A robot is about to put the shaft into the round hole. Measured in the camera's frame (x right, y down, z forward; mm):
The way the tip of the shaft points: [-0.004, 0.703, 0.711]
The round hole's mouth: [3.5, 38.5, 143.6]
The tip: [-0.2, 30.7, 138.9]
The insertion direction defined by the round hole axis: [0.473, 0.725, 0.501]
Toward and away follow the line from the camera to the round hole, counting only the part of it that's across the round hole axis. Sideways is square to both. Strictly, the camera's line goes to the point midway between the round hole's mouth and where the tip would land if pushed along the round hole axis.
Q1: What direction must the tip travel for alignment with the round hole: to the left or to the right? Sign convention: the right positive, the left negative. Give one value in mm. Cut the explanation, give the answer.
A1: -1.1
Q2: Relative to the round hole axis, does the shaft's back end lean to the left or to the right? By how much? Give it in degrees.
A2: Right, 19°
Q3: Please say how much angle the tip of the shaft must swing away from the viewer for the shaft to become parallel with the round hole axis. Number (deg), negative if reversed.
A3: -24
